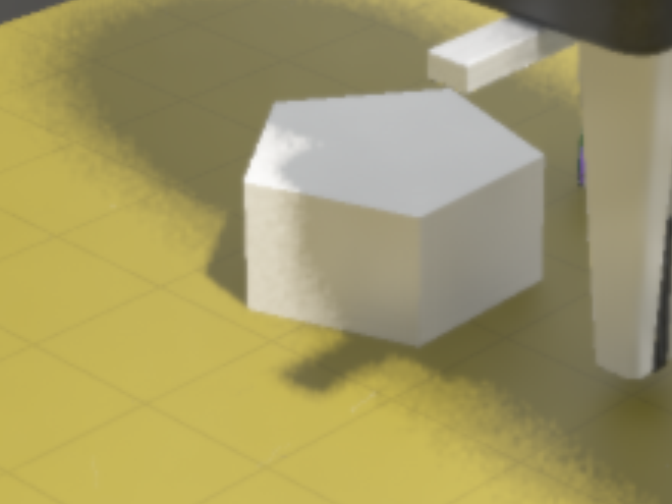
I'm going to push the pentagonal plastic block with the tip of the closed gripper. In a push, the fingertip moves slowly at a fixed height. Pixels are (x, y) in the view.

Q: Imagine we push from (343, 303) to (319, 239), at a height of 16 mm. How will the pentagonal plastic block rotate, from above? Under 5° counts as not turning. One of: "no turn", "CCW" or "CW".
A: CW
